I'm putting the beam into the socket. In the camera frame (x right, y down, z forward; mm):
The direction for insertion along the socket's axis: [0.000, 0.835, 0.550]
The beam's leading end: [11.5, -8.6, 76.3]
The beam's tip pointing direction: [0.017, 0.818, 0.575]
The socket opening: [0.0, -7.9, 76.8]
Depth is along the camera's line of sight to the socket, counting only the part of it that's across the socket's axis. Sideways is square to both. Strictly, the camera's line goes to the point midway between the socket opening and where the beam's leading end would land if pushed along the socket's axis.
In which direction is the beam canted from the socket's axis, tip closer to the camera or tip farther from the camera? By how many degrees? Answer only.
farther, 2 deg
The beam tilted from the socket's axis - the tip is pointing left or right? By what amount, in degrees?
right, 1 deg
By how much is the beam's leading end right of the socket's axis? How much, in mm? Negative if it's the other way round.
11
